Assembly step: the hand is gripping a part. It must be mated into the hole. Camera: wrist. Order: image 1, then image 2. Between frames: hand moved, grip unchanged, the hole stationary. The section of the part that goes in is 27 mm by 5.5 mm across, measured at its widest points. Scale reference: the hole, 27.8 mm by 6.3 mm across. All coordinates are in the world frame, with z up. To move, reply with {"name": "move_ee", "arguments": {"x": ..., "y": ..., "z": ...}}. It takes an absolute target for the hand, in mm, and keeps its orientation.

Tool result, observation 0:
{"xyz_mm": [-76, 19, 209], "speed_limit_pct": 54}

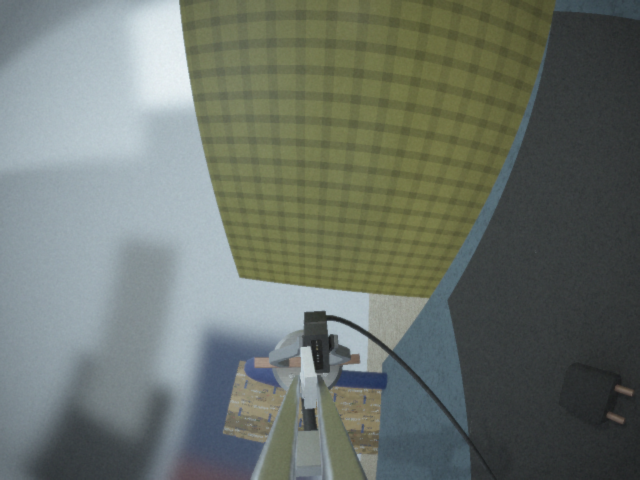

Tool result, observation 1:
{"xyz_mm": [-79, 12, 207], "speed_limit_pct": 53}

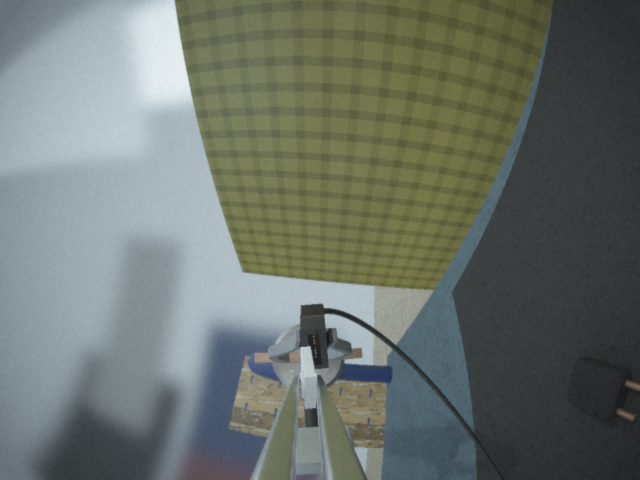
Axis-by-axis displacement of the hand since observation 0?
[-3, -7, -2]

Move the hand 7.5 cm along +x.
{"name": "move_ee", "arguments": {"x": -4, "y": 12, "z": 207}}
